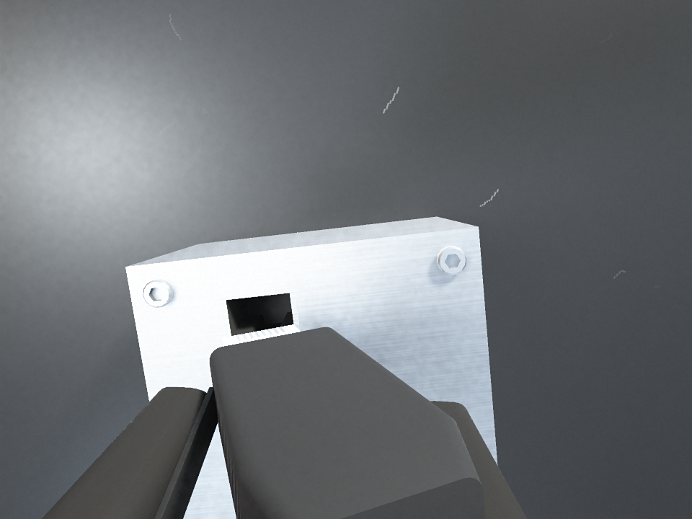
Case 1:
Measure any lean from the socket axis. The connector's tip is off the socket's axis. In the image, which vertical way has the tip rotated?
Down
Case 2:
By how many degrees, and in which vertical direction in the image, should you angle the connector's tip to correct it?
1.8° up
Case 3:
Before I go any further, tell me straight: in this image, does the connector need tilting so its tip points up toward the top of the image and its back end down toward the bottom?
Yes
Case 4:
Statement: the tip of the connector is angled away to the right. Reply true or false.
false
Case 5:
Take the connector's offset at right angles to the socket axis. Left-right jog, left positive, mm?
2.2 mm
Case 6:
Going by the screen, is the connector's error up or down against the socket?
The error is down on the screen.
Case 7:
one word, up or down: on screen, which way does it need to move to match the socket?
up
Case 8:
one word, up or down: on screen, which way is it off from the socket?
down
